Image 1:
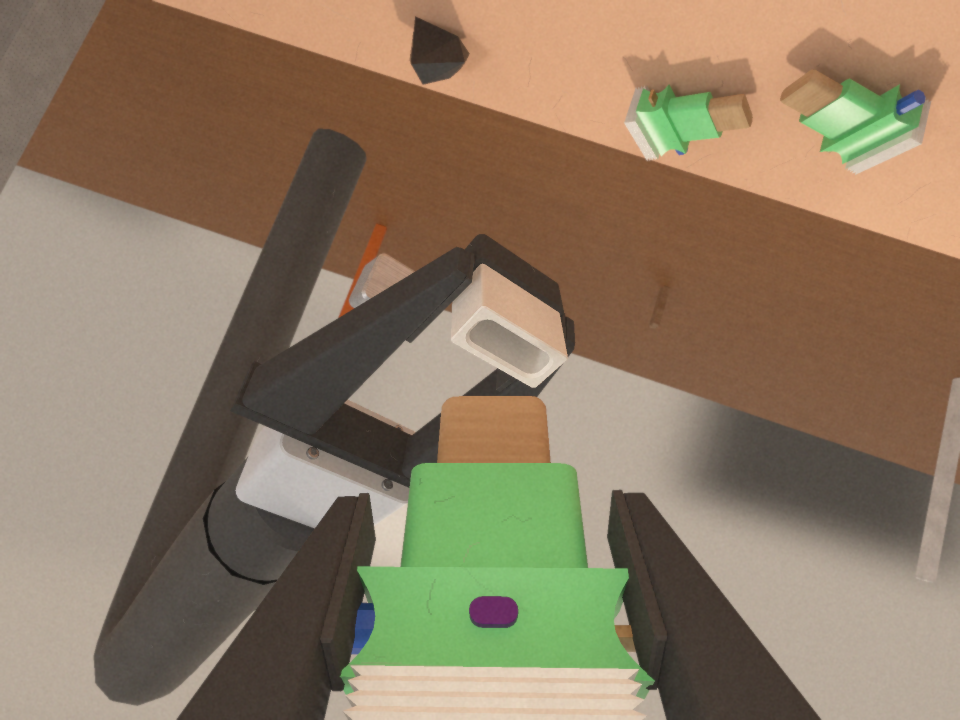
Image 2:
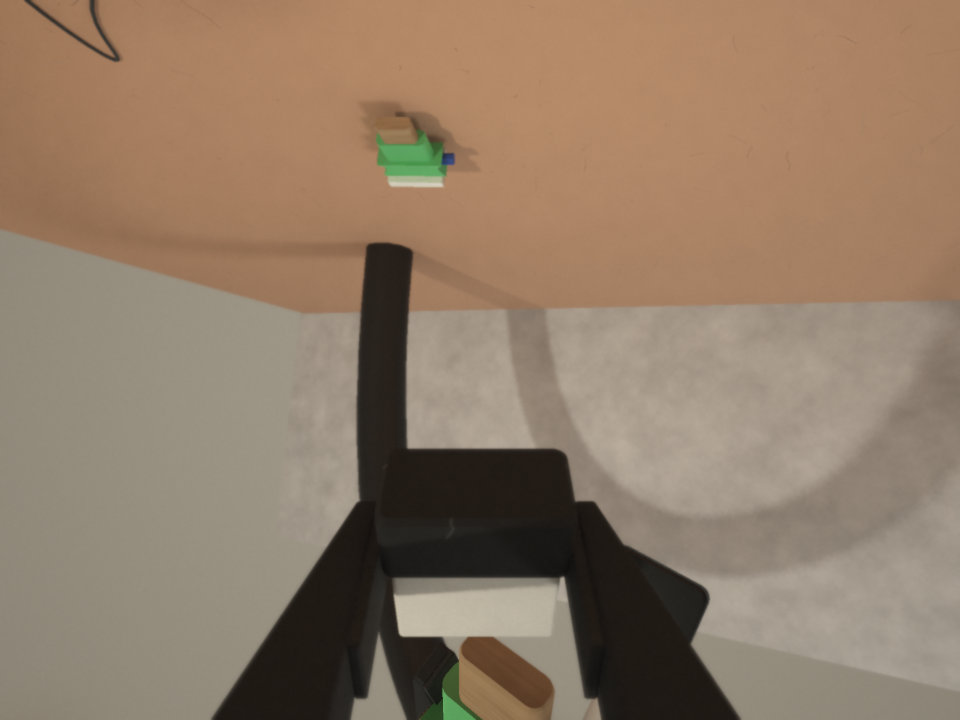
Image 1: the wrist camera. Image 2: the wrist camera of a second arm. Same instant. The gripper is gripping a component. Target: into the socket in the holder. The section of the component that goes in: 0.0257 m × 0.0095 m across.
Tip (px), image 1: (493, 408)
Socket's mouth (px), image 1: (510, 350)
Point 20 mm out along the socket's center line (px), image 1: (514, 399)
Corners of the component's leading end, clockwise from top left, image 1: (443, 396), (544, 396), (542, 420), (445, 420)
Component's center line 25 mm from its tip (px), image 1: (493, 495)
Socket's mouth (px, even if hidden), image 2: (476, 602)
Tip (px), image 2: (505, 667)
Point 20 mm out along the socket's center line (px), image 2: (476, 651)
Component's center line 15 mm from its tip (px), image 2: (503, 700)
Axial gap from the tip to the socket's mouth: 0.0278 m
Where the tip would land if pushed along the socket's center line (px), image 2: (509, 601)
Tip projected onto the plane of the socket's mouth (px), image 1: (490, 337)
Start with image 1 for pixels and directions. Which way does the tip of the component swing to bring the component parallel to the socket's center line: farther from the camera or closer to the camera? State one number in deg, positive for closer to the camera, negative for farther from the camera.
-3
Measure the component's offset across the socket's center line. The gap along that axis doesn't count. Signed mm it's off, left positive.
5.3 mm
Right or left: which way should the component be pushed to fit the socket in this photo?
It should be pushed to the right.
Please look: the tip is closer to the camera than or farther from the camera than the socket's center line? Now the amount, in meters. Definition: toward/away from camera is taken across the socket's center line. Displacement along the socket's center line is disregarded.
0.0050 m closer
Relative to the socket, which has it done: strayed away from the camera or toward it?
toward
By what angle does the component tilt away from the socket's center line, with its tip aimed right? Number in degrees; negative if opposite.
2
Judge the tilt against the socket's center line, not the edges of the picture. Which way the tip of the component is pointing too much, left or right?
It points too much to the right.
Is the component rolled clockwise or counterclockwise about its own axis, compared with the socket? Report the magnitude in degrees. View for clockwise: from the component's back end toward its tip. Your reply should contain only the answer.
39 degrees counterclockwise
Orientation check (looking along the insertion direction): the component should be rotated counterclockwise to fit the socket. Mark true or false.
False
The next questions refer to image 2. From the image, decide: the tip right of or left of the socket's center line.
Right
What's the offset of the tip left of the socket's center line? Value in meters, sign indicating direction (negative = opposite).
-0.0073
